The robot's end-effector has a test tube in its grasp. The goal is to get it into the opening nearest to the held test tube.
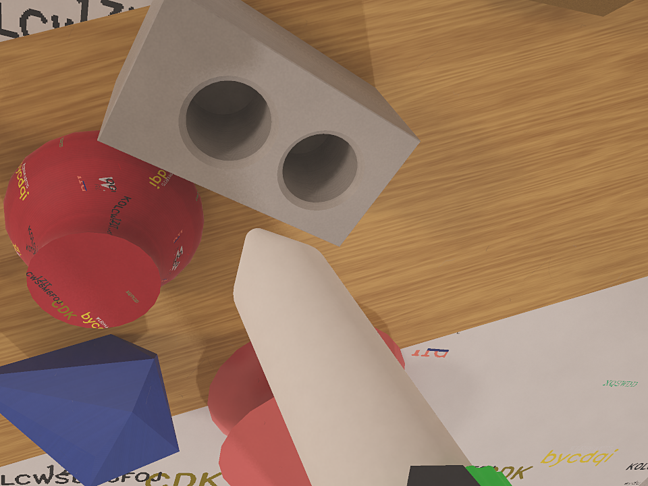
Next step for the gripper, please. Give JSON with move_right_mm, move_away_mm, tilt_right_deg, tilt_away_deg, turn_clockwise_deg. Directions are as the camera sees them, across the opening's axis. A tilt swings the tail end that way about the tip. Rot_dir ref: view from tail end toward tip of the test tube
{"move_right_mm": -1.5, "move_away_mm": -11.4, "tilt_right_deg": -11, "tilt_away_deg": 0, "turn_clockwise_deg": 0}
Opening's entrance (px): [229, 125]
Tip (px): [256, 237]
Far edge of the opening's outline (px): [236, 163]
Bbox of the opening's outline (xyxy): [185, 83, 272, 163]
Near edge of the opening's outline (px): [222, 83]
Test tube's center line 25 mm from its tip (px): [291, 300]
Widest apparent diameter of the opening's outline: 87 px
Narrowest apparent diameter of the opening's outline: 80 px
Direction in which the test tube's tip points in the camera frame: [-0.39, -0.53, 0.75]
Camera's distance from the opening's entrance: 15.8 cm
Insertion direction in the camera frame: [-0.21, -0.58, 0.79]
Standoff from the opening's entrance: 0.0425 m
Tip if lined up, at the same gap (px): [242, 199]
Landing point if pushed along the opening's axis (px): [241, 158]
